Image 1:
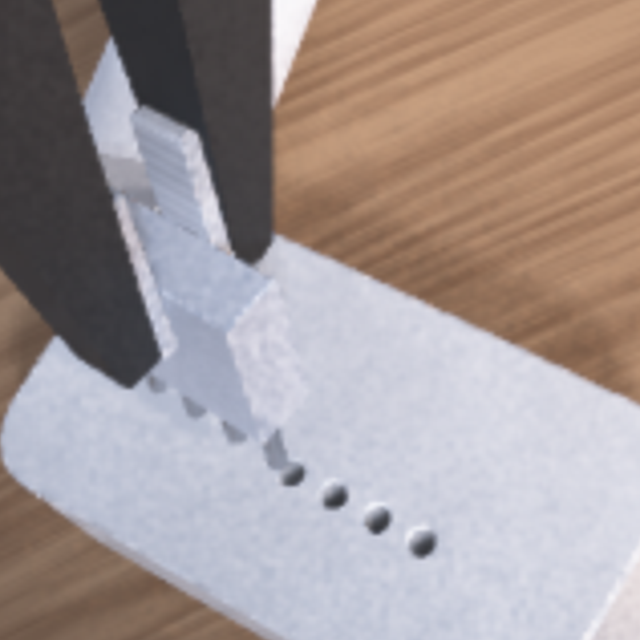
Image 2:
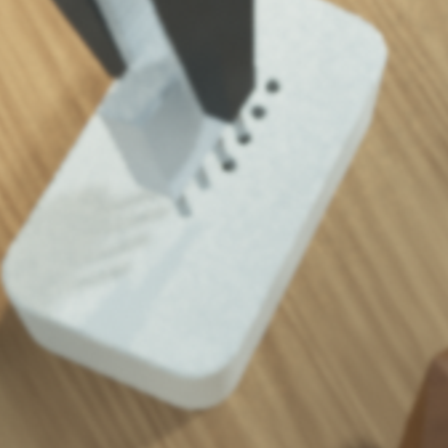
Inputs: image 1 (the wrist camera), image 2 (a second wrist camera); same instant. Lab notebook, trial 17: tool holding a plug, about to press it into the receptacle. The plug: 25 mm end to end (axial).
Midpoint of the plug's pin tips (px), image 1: [217, 422]
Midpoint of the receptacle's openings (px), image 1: [354, 506]
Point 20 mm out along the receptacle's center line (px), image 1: [283, 425]
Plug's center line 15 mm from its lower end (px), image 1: [181, 325]
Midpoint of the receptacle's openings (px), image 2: [250, 124]
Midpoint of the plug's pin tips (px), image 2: [213, 170]
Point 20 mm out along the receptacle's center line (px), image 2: [252, 53]
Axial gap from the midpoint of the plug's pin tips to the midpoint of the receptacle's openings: 7.7 mm
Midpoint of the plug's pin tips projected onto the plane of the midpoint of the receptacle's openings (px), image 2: [214, 194]
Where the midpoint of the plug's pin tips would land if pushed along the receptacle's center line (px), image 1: [246, 452]
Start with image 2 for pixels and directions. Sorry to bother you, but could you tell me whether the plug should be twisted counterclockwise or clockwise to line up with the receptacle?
Counterclockwise
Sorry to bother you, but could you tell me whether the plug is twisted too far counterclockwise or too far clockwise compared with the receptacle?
Clockwise
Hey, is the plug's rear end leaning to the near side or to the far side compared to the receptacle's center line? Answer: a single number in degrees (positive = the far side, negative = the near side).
8
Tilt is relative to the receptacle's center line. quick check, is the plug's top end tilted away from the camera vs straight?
yes
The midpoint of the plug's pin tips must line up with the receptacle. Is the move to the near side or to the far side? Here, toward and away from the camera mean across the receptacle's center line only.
Far side
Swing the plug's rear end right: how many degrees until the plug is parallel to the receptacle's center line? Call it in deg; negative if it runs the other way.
12
